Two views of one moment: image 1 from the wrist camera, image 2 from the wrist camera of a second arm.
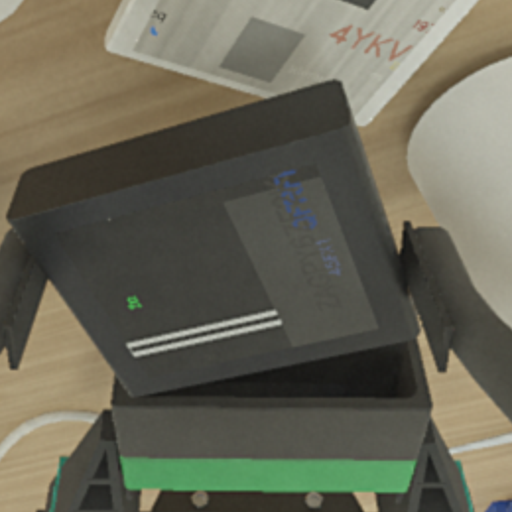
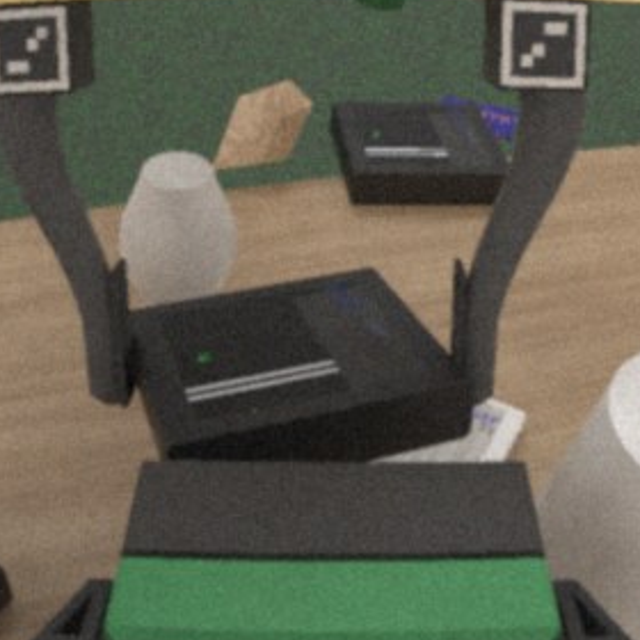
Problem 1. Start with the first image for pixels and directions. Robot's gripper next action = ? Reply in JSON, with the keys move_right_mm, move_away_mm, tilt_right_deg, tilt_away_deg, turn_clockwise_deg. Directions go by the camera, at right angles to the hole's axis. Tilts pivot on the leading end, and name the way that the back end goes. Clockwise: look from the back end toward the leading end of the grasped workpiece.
{"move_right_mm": 0.7, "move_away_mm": 2.8, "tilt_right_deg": 20, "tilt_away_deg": -3, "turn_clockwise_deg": 0}

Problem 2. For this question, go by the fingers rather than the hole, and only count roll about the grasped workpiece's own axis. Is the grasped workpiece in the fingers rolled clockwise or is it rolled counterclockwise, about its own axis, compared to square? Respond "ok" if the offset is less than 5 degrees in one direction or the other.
ok

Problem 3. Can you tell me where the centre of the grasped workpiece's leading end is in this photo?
(266, 340)

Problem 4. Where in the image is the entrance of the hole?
(268, 364)

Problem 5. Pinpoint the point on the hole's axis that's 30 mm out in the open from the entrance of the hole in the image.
(273, 273)

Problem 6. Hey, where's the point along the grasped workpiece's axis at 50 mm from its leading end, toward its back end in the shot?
(171, 152)

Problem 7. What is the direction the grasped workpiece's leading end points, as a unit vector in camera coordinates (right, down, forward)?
[0.36, 0.78, 0.51]

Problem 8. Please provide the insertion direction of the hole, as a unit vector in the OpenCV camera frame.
[0.02, 0.78, 0.62]

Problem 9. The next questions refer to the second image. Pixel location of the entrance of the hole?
(333, 503)

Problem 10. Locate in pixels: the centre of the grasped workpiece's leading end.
(328, 442)

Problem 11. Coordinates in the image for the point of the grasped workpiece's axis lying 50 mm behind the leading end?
(255, 315)

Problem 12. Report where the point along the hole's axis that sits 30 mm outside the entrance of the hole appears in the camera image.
(334, 395)

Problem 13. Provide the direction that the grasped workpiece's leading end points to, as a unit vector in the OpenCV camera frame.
[0.33, 0.45, -0.83]

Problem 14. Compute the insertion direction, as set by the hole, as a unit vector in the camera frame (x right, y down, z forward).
[-0.01, 0.55, -0.84]

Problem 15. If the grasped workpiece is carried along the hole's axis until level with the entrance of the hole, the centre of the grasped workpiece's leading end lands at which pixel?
(327, 491)

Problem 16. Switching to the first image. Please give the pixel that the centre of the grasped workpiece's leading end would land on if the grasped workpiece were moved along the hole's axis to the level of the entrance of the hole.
(265, 376)
